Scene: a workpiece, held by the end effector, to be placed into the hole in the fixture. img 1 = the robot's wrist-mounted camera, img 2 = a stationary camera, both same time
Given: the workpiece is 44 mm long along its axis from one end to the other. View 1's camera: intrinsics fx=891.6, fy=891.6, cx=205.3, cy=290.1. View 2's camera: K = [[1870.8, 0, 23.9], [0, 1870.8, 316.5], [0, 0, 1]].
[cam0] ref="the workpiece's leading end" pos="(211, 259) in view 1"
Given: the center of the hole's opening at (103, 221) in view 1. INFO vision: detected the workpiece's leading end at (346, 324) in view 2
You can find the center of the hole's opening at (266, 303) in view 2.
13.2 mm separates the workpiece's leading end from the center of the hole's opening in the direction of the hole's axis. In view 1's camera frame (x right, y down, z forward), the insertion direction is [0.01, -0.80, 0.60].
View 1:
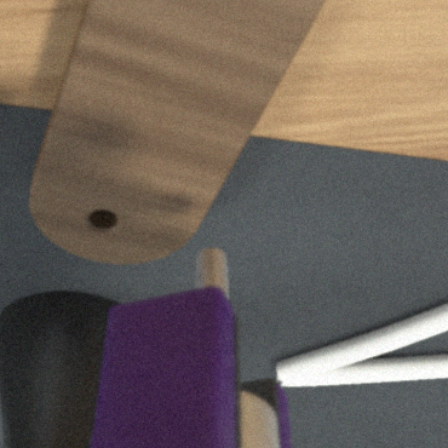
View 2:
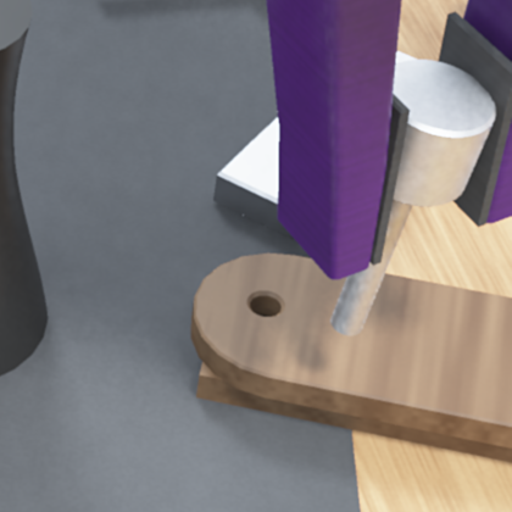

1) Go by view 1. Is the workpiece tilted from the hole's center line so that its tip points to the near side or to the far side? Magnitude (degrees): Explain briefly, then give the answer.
Tip at (211, 259)
10 mm back along its center line: (212, 306)
If it were straight, that would be at (210, 311)
The difference has a component of 4.7 px to the near side
At about 3.98 px/mm, that's 4.7 / 3.98 = 1.2 mm
Its tail end leans asin(1.2 / 10) = 7° that way, so its tip points to the far side
Final answer: 7 deg to the far side
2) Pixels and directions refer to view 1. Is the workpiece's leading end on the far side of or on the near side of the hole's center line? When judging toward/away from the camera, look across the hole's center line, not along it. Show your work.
View 1: tip at (211, 259), hole at (103, 221)
View 2: tip at (346, 324), hole at (266, 303)
Let g be the gap along the axis, d the offset away from view 1's camera, and s the offset to the right in view 1
s ≈ 17.8 mm
In view 1 it looks 3.8 mm out along the axis: 0.76 g + 0.65 d - 0.05 s = 3.8
In view 2 it looks 12.1 mm across the axis (right is positive): -0.97 d + 0.24 s = 12.1
Solving: g = 13.1 mm, d = -8.1 mm
Final answer: Near side
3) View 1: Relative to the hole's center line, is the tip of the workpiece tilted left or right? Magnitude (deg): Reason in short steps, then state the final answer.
Tip at (211, 259)
10 mm back along its center line: (212, 306)
If it were straight, that would be at (210, 311)
The difference has a component of 1.4 px right
At about 6.77 px/mm, that's 1.4 / 6.77 = 0.2 mm
Its tail end leans asin(0.2 / 10) = 1° that way, so its tip points left
Final answer: 1 deg left
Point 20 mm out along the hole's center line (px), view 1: (92, 318)
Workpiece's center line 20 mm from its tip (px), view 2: (385, 225)
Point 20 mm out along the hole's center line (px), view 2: (283, 209)
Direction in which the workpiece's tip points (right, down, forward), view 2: [-0.16, 0.69, 0.70]
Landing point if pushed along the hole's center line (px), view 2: (332, 385)
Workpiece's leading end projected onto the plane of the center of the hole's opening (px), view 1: (212, 196)
